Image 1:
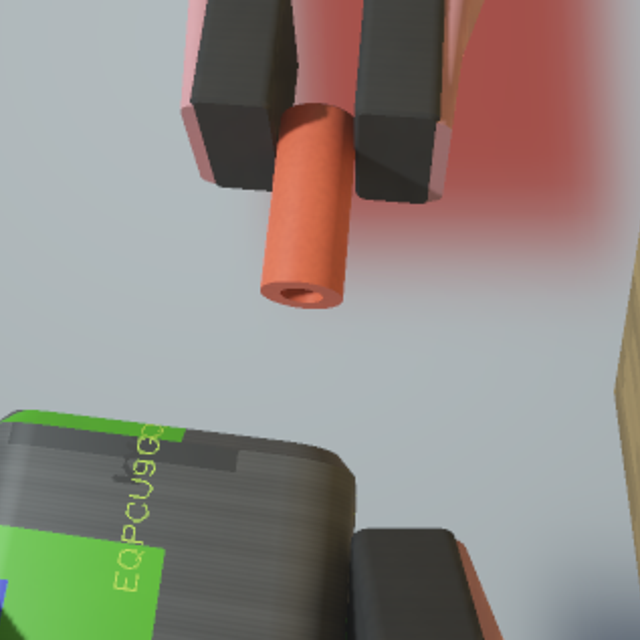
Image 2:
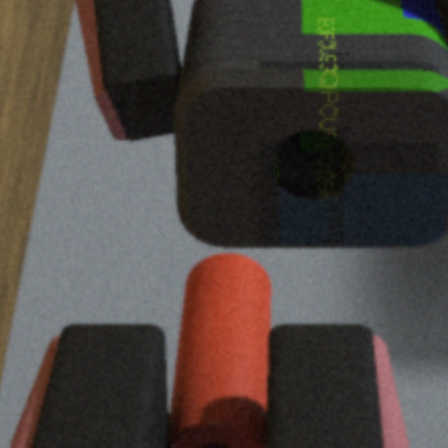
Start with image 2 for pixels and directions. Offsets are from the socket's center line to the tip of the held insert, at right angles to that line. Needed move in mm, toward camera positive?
2.9 mm
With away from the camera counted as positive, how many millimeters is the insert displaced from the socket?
2.9 mm
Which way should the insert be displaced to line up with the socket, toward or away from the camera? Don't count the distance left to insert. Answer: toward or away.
toward
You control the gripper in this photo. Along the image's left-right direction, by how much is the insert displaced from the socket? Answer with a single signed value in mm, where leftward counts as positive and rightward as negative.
+10.0 mm
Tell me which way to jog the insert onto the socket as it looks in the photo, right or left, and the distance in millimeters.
Right, 10.0 millimeters
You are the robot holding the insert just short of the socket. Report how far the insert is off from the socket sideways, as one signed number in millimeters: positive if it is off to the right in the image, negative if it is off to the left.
-10.0 mm
